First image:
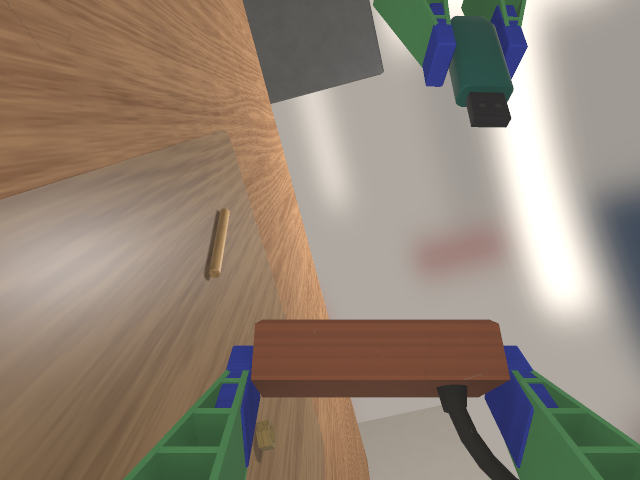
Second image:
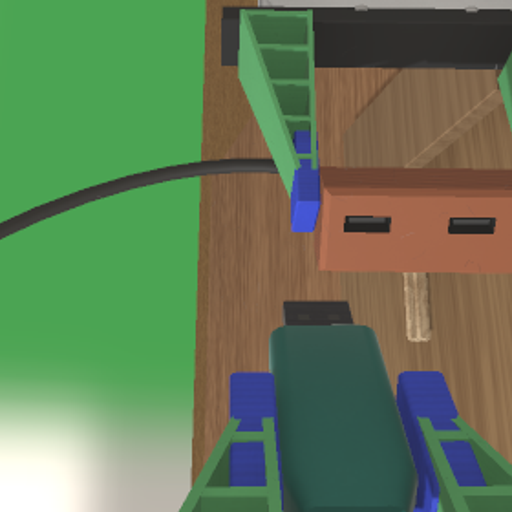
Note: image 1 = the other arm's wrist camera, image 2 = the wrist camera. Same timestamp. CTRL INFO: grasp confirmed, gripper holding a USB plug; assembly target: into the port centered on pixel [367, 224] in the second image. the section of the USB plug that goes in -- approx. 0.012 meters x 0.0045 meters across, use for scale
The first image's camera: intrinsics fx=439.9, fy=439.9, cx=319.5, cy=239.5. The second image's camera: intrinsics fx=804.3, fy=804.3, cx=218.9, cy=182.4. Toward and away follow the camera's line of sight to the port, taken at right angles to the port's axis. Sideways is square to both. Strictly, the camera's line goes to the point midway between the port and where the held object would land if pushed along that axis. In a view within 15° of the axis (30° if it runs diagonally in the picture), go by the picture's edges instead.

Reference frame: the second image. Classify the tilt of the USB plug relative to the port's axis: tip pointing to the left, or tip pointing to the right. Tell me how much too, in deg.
0°
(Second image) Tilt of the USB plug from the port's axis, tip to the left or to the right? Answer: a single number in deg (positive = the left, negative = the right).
0
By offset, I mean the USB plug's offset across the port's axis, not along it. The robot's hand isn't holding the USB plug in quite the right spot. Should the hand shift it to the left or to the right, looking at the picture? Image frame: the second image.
It should shift it to the right.
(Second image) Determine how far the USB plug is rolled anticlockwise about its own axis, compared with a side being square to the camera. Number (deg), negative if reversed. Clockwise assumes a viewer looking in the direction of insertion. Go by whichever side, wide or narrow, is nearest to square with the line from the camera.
-11
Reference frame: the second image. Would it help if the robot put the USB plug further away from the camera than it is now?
Yes
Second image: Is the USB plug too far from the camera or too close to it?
Too close to the camera, by 19.9 mm.
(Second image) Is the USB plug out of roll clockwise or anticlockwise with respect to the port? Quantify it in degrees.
1° anticlockwise
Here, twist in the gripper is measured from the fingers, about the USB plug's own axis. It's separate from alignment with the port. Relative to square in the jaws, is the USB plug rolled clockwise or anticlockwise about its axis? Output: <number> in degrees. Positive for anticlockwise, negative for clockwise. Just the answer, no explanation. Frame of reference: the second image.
0
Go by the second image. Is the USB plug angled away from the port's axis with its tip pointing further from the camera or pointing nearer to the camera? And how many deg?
0°
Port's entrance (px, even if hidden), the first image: x=443, y=329
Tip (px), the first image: x=491, y=123
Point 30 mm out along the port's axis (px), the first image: x=430, y=237
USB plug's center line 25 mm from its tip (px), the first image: x=477, y=71
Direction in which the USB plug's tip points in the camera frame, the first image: [0.00, 0.87, -0.49]
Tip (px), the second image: x=315, y=310
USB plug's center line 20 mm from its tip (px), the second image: x=327, y=377
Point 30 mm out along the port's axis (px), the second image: x=387, y=281
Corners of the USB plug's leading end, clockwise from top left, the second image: x=282, y=300, x=348, y=299, x=347, y=320, x=282, y=321
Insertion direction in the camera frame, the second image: [0.01, -0.40, 0.92]
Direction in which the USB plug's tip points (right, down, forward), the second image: [0.01, -0.40, 0.92]
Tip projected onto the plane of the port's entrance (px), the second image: x=290, y=174
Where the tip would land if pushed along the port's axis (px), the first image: x=539, y=312
